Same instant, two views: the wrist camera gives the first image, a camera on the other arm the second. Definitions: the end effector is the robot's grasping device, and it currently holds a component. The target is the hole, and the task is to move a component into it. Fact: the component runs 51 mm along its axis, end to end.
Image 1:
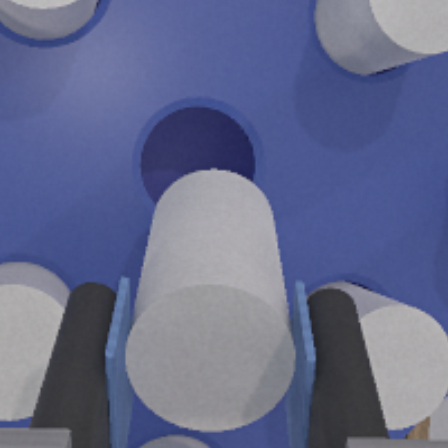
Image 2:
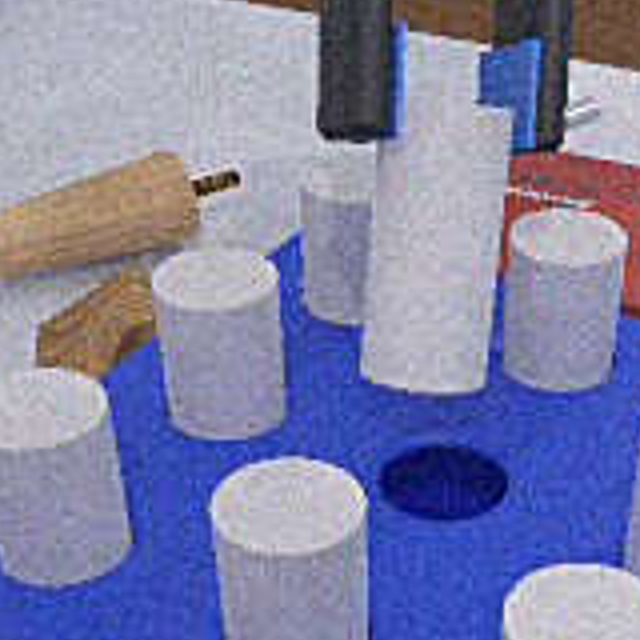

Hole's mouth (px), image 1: (199,165)
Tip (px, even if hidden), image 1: (213,225)
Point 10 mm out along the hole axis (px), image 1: (208,164)
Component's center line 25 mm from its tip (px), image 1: (212,279)
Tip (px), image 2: (422,382)
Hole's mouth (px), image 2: (443,476)
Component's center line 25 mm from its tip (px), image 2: (433,251)
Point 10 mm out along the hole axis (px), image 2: (444,434)
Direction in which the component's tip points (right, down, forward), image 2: [-0.10, 0.92, 0.38]
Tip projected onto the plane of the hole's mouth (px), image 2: (421,441)
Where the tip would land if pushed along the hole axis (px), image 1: (200,220)
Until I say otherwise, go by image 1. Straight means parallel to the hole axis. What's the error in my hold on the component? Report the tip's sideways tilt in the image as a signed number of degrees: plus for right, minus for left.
11°
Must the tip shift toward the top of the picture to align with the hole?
Yes
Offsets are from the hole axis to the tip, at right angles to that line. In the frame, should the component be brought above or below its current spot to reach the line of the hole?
Above
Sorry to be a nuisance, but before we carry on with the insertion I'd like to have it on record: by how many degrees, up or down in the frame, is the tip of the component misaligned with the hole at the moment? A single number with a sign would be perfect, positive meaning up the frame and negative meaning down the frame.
+18°
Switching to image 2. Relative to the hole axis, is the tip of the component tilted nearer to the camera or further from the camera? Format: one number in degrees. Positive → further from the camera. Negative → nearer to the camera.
-22
